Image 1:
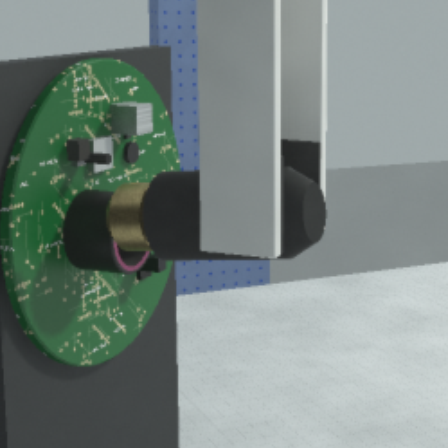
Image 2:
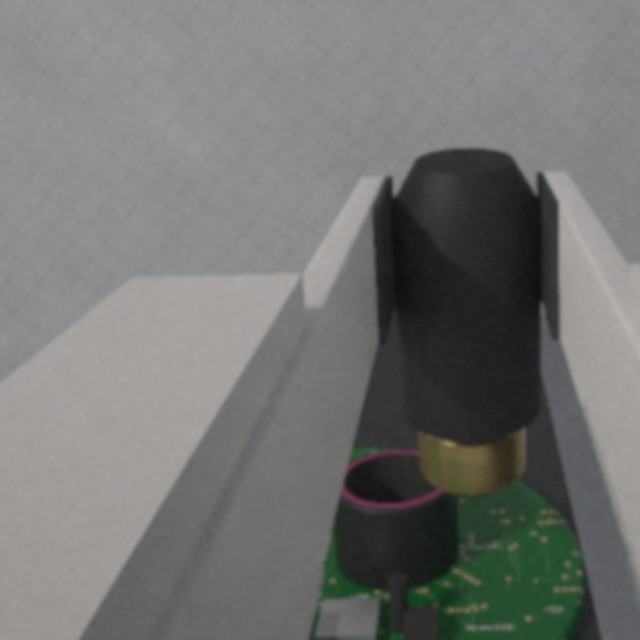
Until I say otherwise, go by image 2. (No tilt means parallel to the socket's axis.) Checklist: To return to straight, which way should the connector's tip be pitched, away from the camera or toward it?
The tip should be pitched 6° toward the camera.
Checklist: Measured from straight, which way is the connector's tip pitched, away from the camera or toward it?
The tip is pitched 6° away from the camera.
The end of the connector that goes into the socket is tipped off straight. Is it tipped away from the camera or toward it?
away
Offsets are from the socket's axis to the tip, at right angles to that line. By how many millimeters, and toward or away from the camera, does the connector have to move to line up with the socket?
9 mm away from the camera.
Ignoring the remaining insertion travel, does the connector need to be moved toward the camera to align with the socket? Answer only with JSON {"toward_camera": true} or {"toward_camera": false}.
{"toward_camera": false}
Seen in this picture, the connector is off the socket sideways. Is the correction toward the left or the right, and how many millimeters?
Toward the left, 14 mm
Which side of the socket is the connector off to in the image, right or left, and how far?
Right, 14 mm
